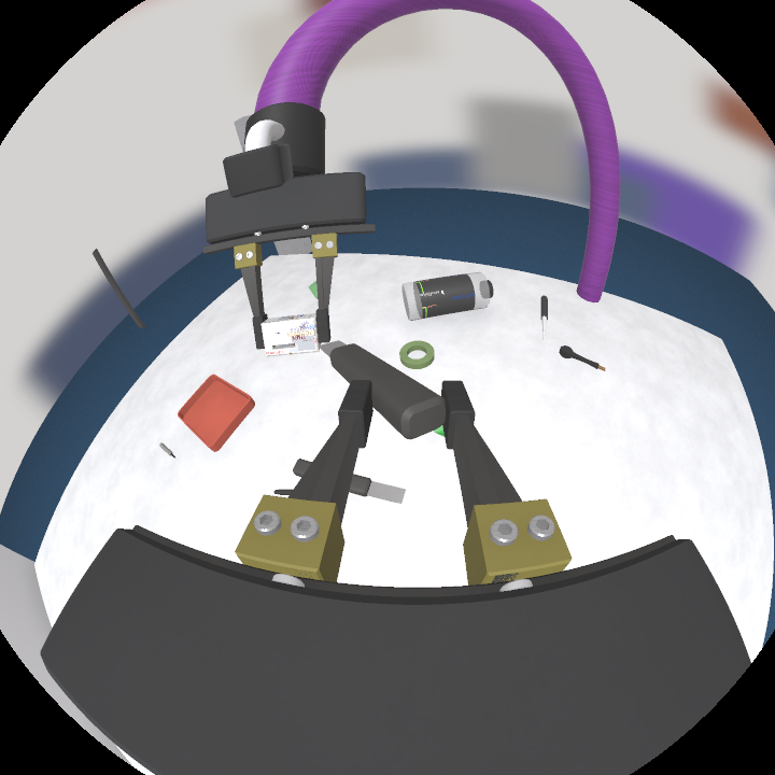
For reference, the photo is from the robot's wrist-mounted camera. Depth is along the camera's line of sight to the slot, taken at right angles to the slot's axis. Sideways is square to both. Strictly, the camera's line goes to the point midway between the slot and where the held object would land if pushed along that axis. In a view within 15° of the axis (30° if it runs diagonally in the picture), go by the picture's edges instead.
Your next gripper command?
Swing the held putty knife's back end 16 deg to the left and 11 deg away from the viewer, pivoting on its tip. Turn it 5 deg clockwise, as seen from its back end. Shift the held putty knife 28.2 mm to the left and 17.7 mm away from the viewer. Then guide it straight in.
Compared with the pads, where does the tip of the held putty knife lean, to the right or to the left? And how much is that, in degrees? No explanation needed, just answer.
left, 31 deg
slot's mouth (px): (283, 346)
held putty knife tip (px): (328, 343)
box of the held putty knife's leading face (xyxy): [318, 340, 338, 346]
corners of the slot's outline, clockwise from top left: (272, 345), (294, 343), (295, 347), (272, 349)
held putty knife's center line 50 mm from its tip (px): (353, 362)
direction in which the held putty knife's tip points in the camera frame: [-0.45, -0.35, 0.82]
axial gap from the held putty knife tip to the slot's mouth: 2.6 mm
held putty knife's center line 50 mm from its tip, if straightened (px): (323, 368)
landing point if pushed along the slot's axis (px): (329, 342)
